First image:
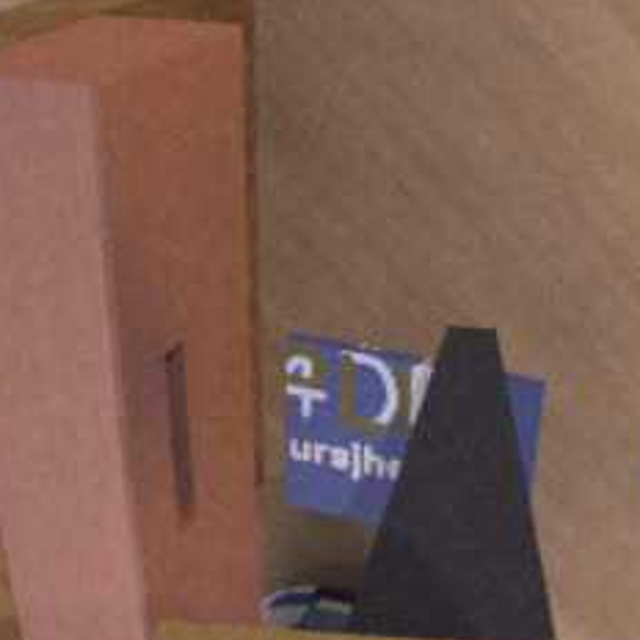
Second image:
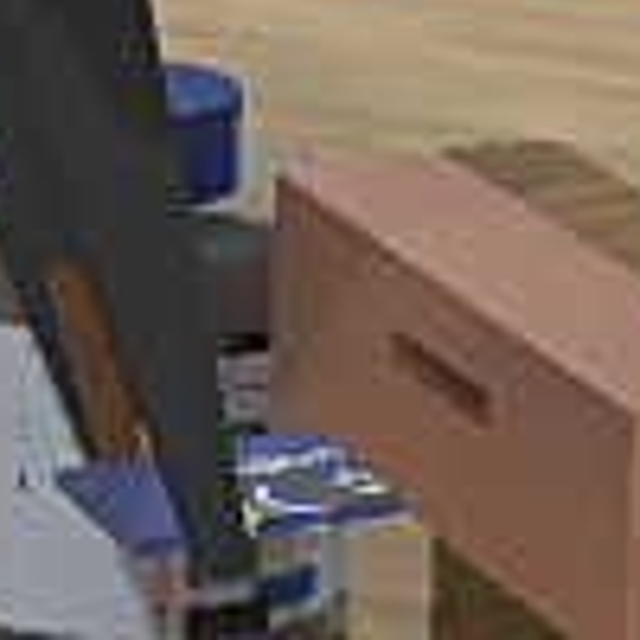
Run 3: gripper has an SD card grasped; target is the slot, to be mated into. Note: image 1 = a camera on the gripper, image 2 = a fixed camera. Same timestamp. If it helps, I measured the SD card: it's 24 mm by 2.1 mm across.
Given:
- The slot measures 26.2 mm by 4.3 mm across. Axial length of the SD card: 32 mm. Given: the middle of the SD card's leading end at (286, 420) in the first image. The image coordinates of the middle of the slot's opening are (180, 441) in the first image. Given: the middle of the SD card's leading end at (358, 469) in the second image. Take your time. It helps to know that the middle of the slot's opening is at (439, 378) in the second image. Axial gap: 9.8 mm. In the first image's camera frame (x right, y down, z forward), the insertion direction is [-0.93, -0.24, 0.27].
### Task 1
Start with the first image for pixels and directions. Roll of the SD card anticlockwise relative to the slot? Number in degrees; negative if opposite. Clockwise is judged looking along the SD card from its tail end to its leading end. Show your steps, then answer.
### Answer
Across its leading end, its midline runs from (286, 335) to (287, 499)
Matched to the slot, that would run from (286, 335) to (287, 499)
So it's rolled about 0°
Final answer: 0

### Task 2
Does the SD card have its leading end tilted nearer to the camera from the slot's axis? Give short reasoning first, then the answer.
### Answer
Leading end at (286, 420)
30 mm back along its center line: (518, 468)
If it were straight, that would be at (513, 475)
The difference has a component of 4.0 px further from the camera
At about 1.85 px/mm, that's 4.0 / 1.85 = 2.2 mm
Its tail end leans asin(2.2 / 30) = 4° that way, so its leading end points nearer to the camera
Final answer: yes

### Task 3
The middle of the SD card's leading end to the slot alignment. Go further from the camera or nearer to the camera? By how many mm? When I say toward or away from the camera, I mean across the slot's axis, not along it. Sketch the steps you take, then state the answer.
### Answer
The first image: leading end at (286, 420), slot at (180, 441)
The second image: leading end at (358, 469), slot at (439, 378)
Let g be the gap along the axis, d the offset away from the first image's camera, and s the offset downward in the first image
s ≈ -5.7 mm
In the first image it looks 12.3 mm out along the axis: 0.88 g + 0.47 d + 0.01 s = 12.3
In the second image it looks 9.2 mm across the axis (down is positive): 0.59 d - 0.81 s = 9.2
Solving: g = 9.9 mm, d = 7.8 mm
Final answer: 7.8 mm nearer

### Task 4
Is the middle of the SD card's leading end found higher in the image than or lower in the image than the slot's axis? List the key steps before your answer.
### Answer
Leading end at (286, 420), slot at (180, 441)
Gap along the axis ≈ 9.8 mm
Pushed straight in, it lands at (219, 404)
Its miss has a component of 45.3 px toward the top of the picture
Scale that way ≈ 7.94 px/mm
Offset = 45.3 / 7.94 = 5.7 mm
Final answer: higher

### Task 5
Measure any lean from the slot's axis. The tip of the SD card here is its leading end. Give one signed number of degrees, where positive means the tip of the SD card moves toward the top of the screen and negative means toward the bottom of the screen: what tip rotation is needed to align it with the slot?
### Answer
2

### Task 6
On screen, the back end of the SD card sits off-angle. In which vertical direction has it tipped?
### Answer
Up

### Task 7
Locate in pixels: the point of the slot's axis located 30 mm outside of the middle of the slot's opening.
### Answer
(405, 499)

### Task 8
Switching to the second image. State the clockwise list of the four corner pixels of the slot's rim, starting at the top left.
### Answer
(390, 325), (490, 395), (489, 432), (390, 361)

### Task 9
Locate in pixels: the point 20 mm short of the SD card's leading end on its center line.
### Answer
(192, 497)

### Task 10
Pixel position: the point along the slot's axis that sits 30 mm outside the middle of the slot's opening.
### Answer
(192, 399)

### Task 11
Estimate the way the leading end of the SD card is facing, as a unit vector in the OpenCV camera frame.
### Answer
[0.97, -0.10, 0.24]

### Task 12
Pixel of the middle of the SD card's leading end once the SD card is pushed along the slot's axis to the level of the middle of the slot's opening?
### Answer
(438, 461)

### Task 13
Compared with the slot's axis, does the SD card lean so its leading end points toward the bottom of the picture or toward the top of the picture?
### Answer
up
